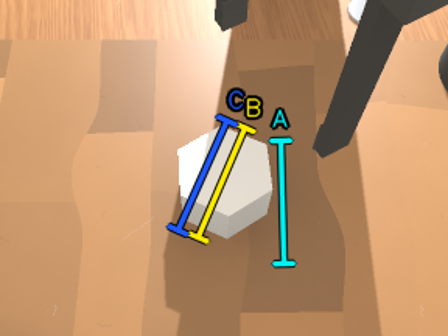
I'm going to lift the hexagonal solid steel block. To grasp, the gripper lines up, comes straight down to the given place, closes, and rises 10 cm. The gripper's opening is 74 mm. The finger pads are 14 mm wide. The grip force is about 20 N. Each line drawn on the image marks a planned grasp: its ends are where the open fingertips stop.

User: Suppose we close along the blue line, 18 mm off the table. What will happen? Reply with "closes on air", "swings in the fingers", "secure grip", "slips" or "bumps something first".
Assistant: secure grip
